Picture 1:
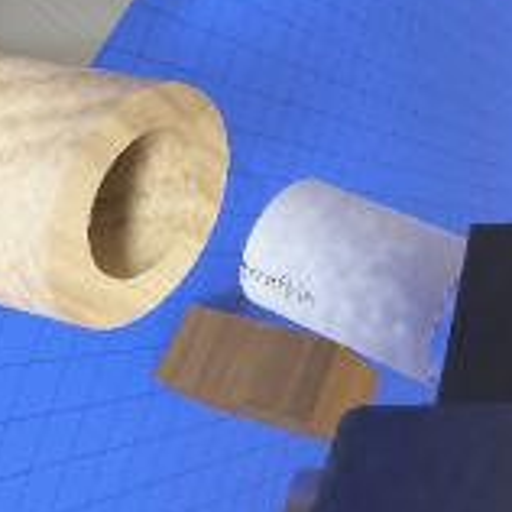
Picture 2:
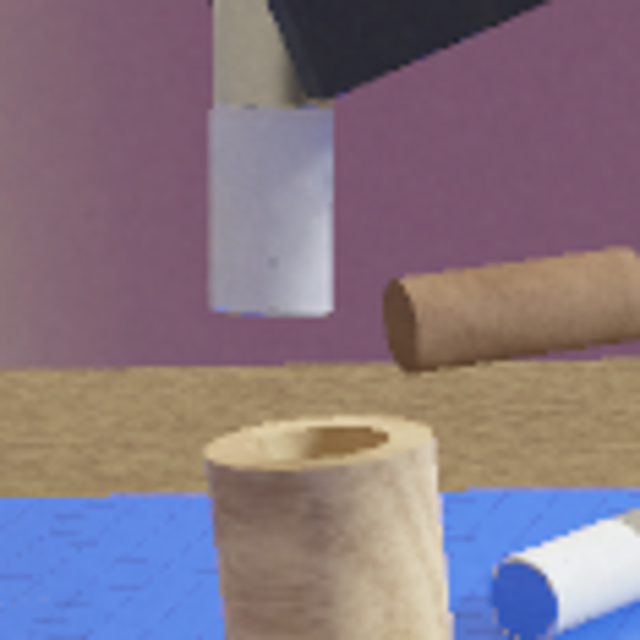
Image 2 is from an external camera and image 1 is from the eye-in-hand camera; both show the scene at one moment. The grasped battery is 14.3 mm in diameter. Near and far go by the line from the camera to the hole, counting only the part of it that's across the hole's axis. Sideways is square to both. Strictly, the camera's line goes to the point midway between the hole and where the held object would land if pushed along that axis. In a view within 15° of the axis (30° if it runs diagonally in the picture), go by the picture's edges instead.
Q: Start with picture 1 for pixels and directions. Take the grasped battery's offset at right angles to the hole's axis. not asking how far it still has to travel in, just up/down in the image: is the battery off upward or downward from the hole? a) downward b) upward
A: a
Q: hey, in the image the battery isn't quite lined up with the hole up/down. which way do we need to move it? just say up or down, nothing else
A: up
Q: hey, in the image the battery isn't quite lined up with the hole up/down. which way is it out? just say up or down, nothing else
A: down
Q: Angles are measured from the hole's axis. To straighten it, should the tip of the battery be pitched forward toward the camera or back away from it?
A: The tip should be pitched forward toward the camera.
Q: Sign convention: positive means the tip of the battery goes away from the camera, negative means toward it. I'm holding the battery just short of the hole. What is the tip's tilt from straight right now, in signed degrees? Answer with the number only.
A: 4
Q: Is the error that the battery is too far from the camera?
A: Yes
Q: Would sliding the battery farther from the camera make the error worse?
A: Yes
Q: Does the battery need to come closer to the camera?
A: Yes.
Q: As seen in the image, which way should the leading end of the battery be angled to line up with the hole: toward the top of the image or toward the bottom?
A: bottom
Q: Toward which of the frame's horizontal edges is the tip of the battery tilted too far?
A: Toward the top edge
